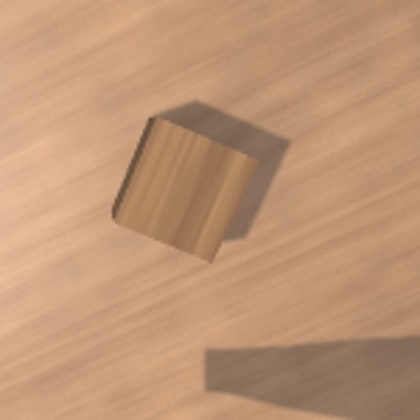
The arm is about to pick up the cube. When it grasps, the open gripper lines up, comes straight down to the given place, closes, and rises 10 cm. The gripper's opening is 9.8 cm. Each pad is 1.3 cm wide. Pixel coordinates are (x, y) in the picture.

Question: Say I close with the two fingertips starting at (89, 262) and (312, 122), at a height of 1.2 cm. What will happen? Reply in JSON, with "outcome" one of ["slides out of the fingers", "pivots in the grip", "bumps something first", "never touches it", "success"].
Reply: {"outcome": "success"}
